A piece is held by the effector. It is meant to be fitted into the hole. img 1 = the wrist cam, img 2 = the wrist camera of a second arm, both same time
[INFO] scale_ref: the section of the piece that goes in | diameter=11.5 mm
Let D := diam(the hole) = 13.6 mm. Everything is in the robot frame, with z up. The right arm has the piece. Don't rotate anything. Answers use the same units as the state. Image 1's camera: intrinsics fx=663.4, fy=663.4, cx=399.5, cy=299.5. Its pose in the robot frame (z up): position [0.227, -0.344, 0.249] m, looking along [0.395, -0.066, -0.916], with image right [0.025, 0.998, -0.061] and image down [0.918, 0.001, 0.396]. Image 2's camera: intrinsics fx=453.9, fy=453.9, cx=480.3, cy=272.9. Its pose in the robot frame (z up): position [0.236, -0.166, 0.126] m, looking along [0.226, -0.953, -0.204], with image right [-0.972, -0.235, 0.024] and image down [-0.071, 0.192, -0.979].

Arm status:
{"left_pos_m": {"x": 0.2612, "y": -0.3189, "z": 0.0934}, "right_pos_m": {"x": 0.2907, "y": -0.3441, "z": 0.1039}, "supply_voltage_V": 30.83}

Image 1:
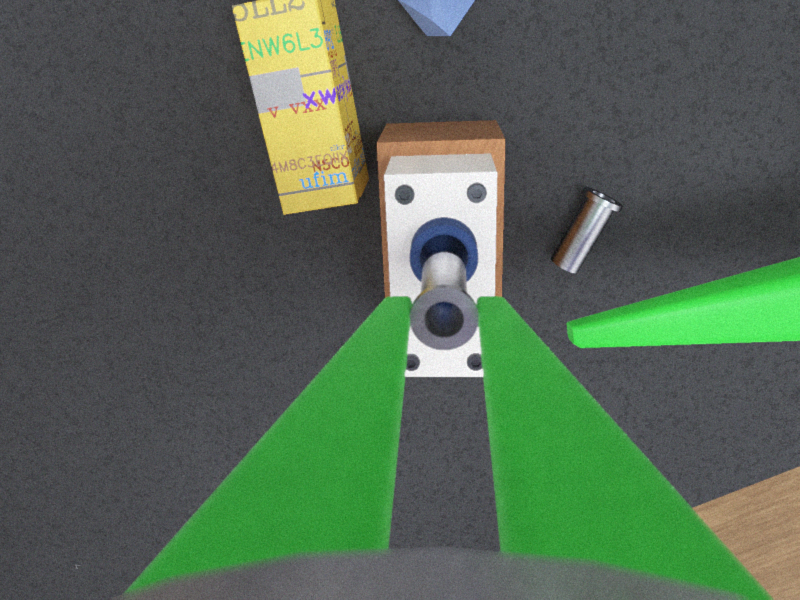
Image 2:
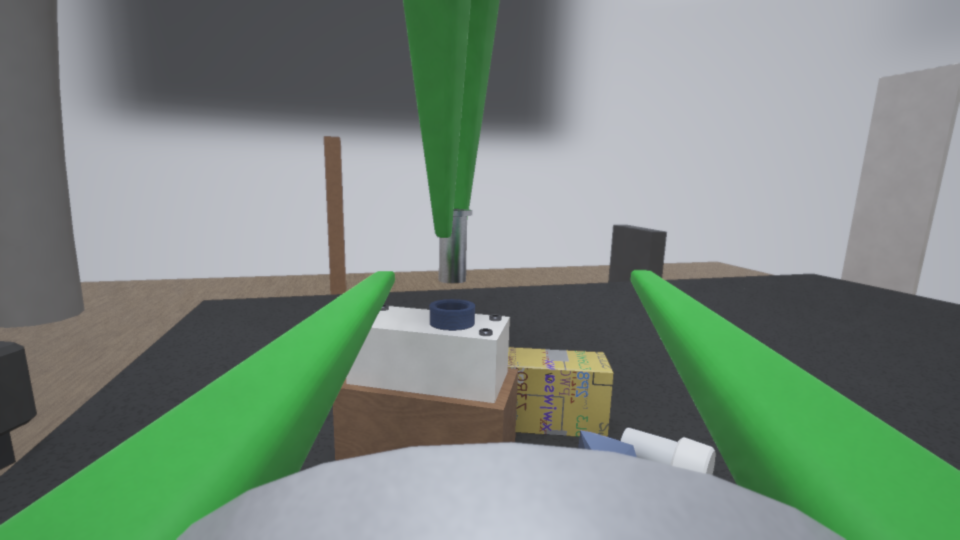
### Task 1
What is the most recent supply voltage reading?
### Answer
30.83 V
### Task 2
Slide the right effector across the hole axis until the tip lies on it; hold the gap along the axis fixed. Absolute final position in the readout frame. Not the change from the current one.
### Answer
{"x": 0.2906, "y": -0.3441, "z": 0.1039}
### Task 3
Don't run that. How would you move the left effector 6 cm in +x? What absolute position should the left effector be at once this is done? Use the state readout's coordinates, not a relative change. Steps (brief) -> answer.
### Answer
Now at {"x": 0.2612, "y": -0.3189, "z": 0.0934}
Move by {"x": 0.0600, "y": 0.0000, "z": 0.0000}
x: 0.2612 + 0.0600 = 0.3212
y: -0.3189 + 0.0000 = -0.3189
z: 0.0934 + 0.0000 = 0.0934
So: {"x": 0.3212, "y": -0.3189, "z": 0.0934}
